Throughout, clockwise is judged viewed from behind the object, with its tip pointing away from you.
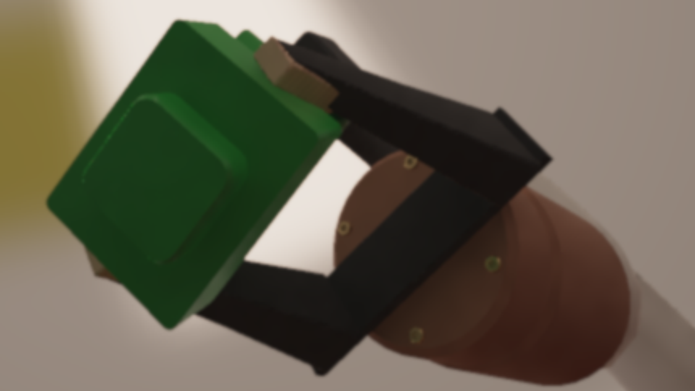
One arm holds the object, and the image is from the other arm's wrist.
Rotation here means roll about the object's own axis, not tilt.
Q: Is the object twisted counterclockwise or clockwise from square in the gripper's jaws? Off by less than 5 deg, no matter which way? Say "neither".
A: clockwise

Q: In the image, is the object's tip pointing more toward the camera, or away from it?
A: toward

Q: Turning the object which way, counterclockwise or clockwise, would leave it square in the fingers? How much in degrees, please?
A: counterclockwise, 6.2 deg
